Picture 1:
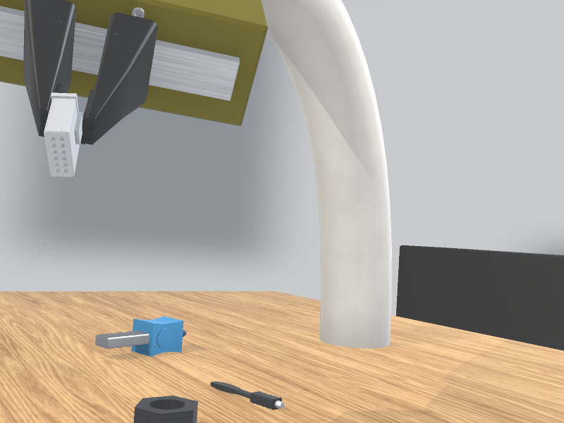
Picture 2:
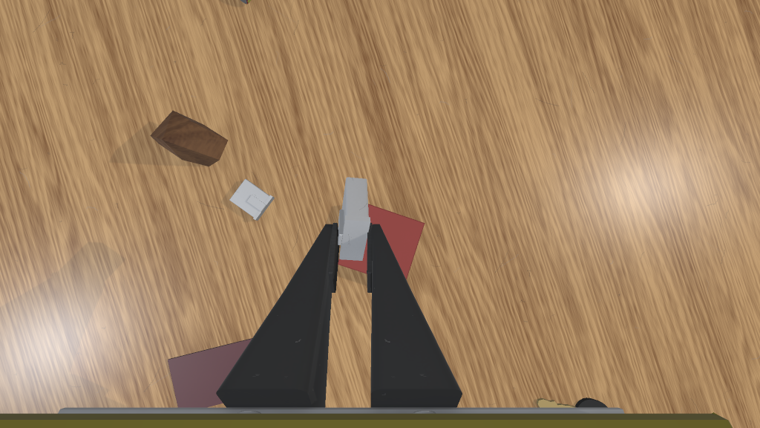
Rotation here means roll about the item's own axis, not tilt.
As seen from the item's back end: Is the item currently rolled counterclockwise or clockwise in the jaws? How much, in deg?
clockwise, 9°
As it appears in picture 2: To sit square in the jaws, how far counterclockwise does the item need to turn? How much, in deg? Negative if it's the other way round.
+9
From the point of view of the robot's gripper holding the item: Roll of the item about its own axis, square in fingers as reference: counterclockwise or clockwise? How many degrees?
clockwise, 9°
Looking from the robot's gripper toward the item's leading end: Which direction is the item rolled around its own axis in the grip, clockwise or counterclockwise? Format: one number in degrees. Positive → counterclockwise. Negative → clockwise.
-9
